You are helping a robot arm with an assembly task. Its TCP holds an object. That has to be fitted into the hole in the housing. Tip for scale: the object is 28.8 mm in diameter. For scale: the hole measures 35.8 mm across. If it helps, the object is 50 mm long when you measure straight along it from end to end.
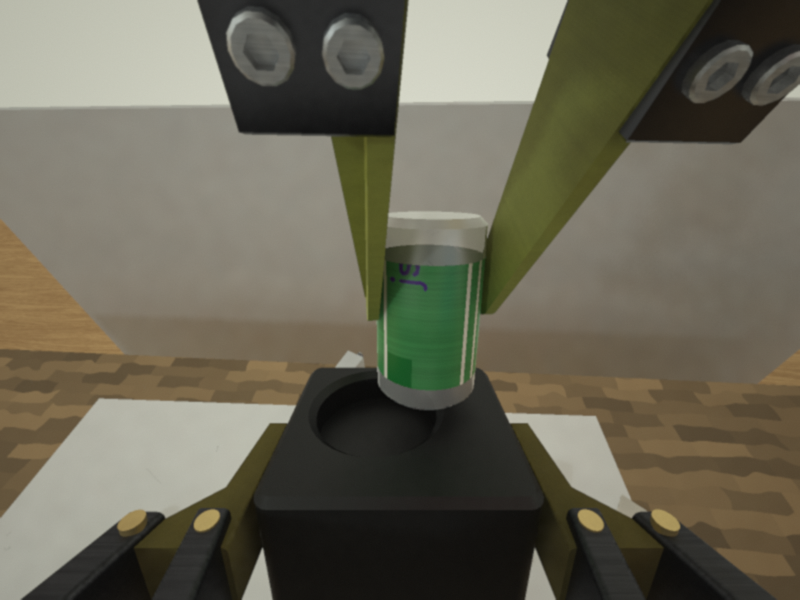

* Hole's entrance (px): (377, 405)
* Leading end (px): (425, 383)
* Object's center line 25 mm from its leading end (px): (427, 306)
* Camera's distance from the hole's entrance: 10.4 cm
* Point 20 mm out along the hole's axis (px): (375, 345)
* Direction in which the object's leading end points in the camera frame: [-0.01, 0.95, 0.32]
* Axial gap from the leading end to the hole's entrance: 5 mm
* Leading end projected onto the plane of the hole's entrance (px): (424, 398)
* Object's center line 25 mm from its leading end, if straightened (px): (427, 306)
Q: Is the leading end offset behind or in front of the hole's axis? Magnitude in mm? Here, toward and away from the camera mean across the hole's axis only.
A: 4 mm behind
